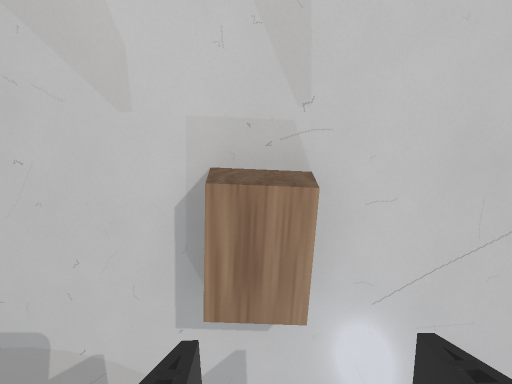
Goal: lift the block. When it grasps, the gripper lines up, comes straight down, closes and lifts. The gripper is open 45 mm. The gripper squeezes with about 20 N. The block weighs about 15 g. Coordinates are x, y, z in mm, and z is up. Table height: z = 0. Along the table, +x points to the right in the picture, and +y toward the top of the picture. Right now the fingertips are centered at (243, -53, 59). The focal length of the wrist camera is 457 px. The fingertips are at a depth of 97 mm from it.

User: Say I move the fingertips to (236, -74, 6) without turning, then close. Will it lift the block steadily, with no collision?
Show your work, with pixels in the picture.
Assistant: Open fingertips: (197, 319) and (331, 315)
Their height above the table: 6 mm
Way in: clear.
The fingers overlap it by 11 mm from their tips.
Width at the pads: 31 mm
Once gripped, the pads press on it head-on.
Weight: about 15 g
Center of mass: (258, 245), 22 mm horizontally from the middle of where it's gripped
The pads can hold that.
Answer: Yes

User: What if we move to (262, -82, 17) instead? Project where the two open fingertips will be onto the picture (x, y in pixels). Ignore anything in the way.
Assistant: (277, 361) and (418, 356)

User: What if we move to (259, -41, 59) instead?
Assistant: (274, 326) and (494, 319)

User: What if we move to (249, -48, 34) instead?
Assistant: (231, 294) and (404, 288)

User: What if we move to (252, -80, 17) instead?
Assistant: (243, 355) and (385, 351)
